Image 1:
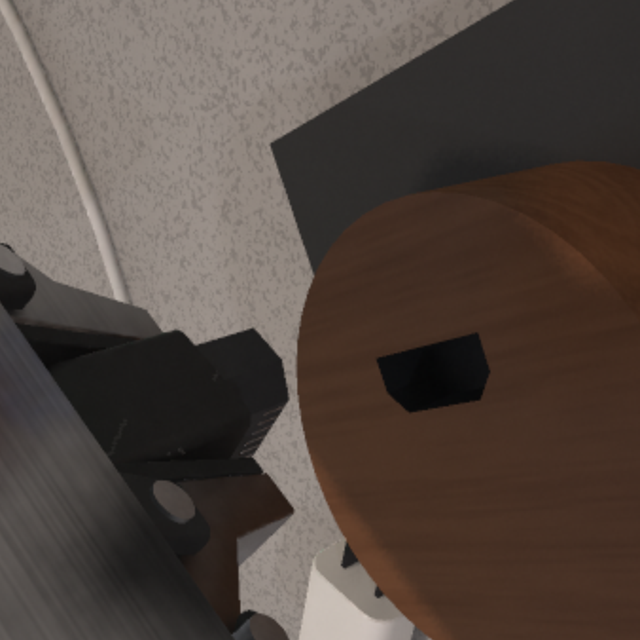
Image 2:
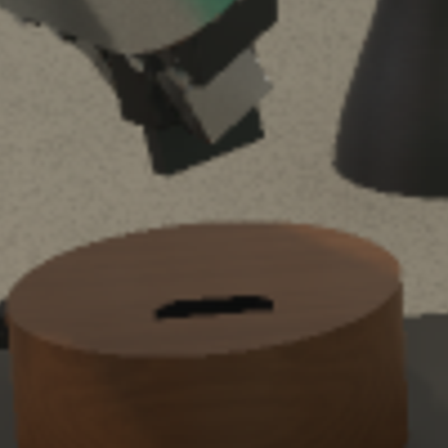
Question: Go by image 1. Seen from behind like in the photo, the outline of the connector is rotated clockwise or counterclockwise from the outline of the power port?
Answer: counterclockwise
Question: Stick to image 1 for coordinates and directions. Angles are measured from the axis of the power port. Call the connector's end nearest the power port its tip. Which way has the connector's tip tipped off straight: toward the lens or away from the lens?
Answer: Away from the lens, by 9°.
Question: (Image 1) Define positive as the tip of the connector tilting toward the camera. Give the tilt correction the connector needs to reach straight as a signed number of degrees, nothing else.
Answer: 9
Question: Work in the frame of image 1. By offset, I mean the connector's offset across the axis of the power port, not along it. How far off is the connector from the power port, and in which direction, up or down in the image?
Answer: 5 mm up
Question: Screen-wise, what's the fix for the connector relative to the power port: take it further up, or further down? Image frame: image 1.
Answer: Take it further down on the screen.
